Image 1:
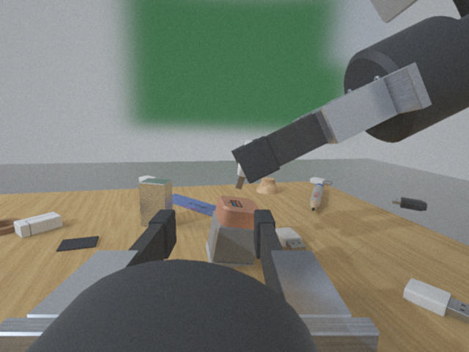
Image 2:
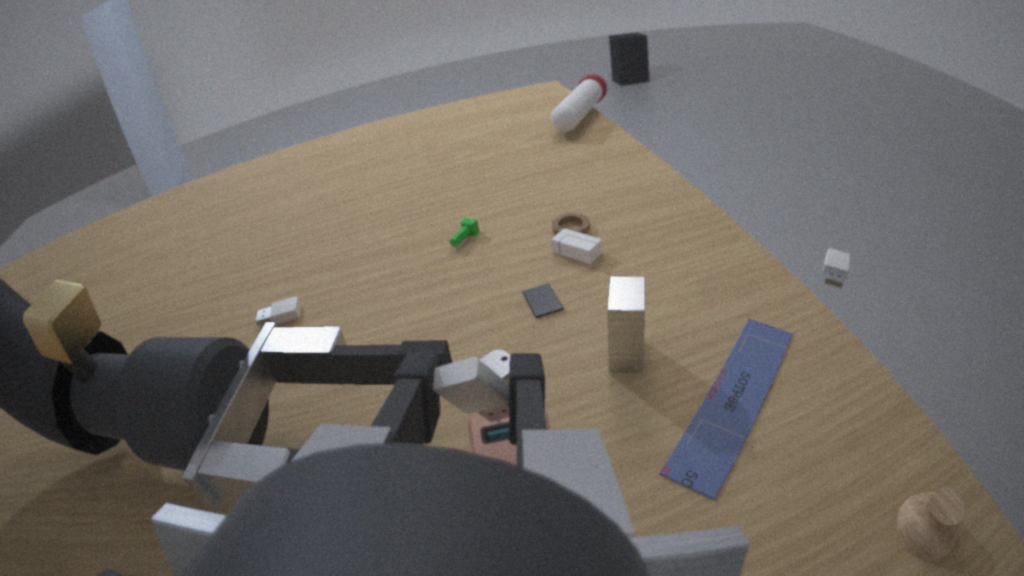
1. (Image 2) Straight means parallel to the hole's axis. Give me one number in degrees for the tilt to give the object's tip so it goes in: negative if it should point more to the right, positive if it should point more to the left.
+22°
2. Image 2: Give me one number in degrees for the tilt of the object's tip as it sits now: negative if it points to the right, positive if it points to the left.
-22°
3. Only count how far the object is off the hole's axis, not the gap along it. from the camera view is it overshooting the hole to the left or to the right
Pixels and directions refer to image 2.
to the right
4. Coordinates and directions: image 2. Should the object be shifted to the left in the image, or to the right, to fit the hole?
It should be shifted to the left.
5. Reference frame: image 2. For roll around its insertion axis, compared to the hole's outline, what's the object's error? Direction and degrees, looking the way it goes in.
Clockwise 10°
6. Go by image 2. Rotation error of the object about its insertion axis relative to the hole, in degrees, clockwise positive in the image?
+10
